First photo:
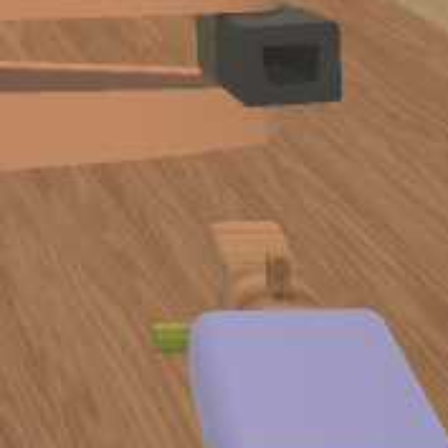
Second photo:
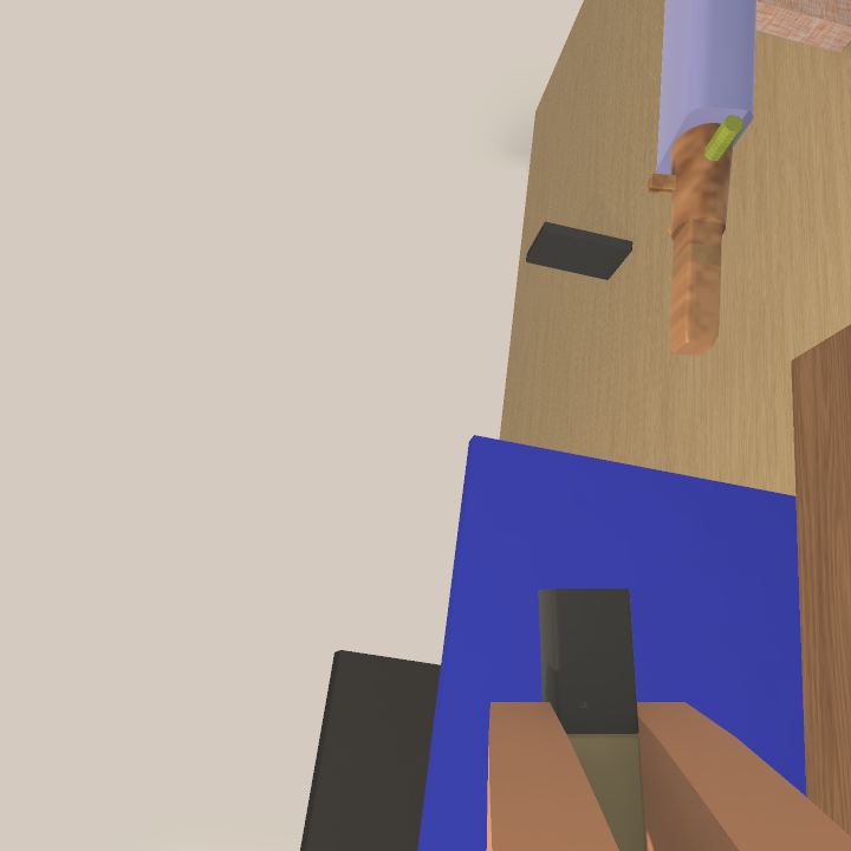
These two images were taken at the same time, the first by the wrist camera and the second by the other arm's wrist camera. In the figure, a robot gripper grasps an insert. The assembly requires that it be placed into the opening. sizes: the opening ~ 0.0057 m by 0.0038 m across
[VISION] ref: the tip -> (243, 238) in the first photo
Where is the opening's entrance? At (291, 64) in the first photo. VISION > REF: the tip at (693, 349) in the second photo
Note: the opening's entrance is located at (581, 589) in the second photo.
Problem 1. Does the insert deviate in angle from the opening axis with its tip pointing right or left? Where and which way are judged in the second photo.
Left
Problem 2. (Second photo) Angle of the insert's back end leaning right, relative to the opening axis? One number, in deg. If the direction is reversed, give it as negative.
7
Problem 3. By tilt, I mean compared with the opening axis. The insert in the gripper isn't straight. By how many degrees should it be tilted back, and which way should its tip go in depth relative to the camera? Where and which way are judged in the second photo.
3°, tip toward the camera
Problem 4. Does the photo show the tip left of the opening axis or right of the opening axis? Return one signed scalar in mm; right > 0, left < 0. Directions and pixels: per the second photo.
12.6
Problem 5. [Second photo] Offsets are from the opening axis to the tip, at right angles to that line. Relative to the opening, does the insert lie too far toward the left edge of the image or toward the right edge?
It lies too far toward the right edge.
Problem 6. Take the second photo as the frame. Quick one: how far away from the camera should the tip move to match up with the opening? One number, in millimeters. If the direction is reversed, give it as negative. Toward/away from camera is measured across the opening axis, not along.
6.7
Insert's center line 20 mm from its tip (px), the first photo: (283, 342)
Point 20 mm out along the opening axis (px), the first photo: (349, 99)
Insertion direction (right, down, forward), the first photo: [-0.07, -0.08, 0.99]
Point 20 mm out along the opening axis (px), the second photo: (572, 406)
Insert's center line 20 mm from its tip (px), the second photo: (700, 163)
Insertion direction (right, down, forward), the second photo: [0.00, 0.97, -0.24]
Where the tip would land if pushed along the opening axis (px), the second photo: (715, 588)
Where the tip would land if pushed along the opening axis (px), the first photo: (192, 176)
